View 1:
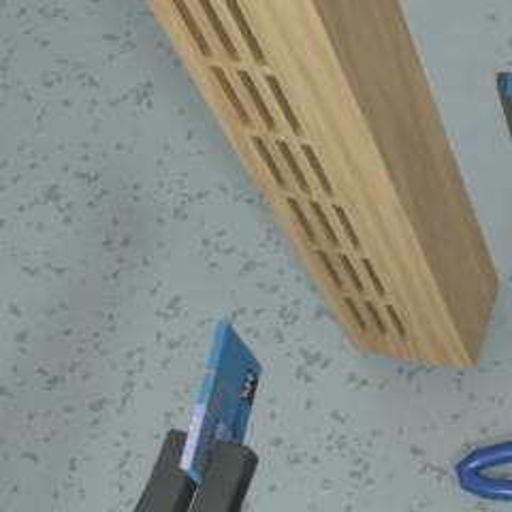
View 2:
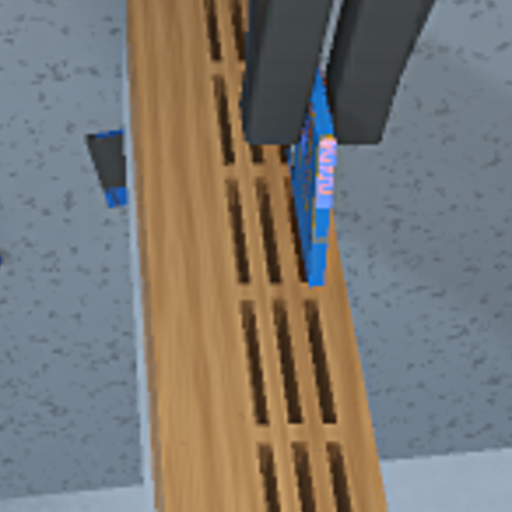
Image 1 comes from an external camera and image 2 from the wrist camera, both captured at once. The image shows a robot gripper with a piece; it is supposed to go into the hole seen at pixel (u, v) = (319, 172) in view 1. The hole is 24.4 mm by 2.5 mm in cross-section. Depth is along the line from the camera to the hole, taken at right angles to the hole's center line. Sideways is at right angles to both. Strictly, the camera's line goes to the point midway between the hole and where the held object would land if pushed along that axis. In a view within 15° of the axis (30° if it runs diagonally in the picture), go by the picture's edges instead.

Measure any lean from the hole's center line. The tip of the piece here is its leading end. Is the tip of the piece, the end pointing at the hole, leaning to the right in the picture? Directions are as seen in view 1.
No
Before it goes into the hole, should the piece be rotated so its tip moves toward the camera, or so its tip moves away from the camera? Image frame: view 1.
It should be rotated so its tip moves toward the camera.
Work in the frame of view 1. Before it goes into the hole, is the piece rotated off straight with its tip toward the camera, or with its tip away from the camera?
It's rotated with its tip away from the camera.
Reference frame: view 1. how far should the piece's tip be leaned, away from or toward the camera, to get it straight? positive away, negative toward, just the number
-2°
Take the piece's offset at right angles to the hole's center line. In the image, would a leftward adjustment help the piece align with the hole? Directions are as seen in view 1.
No
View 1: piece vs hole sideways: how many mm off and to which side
3.8 mm, left
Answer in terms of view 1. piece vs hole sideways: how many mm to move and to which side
3.8 mm, right
